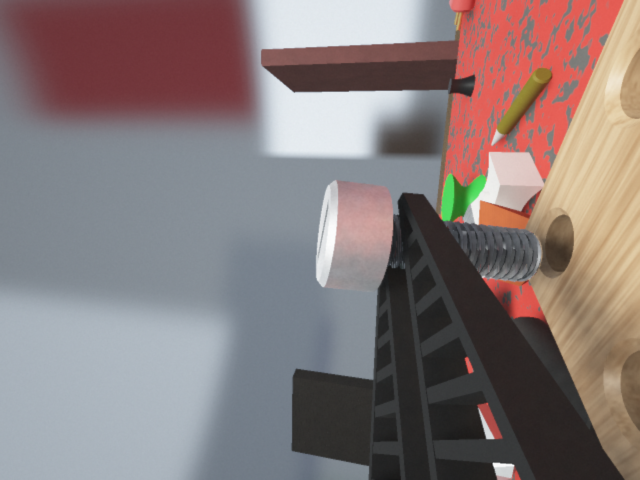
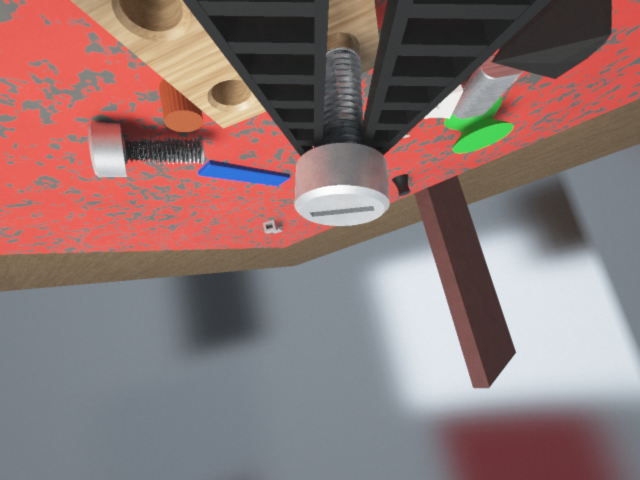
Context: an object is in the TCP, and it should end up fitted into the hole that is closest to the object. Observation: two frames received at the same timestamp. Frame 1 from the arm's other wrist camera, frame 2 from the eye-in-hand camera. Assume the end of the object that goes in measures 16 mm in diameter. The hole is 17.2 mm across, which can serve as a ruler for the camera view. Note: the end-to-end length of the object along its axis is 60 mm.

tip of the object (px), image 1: [523, 255]
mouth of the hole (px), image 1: [552, 242]
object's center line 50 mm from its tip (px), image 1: [358, 237]
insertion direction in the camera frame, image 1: [0.98, 0.07, -0.19]
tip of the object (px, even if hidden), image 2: [340, 63]
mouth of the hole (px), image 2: [333, 54]
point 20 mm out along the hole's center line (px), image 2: [345, 98]
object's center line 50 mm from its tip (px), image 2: [341, 182]
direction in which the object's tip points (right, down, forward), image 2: [0.02, -0.95, 0.30]
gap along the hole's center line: 8.9 mm
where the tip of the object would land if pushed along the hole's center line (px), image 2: [334, 43]
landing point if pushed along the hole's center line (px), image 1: [556, 258]
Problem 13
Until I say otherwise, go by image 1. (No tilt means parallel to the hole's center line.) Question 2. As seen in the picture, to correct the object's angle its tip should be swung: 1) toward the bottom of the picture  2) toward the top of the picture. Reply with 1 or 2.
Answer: 2
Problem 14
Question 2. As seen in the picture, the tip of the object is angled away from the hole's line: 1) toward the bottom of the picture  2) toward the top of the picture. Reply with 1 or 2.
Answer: 1
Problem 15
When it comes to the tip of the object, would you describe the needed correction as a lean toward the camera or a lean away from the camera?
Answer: Toward
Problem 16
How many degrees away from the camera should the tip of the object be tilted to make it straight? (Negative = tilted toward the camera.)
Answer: -15°
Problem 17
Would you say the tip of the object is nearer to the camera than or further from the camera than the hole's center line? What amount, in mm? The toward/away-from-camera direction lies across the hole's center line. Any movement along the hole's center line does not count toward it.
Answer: nearer, 2.9 mm
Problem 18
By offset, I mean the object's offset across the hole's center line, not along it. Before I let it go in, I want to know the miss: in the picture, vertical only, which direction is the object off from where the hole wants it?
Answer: Down
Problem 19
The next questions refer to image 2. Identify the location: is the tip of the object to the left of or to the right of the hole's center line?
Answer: right
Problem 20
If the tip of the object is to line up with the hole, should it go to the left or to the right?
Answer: left
